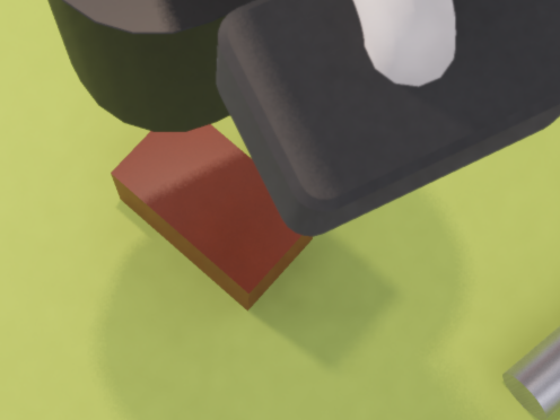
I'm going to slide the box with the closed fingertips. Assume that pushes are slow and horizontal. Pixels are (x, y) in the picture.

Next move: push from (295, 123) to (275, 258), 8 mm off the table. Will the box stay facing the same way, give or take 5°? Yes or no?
No
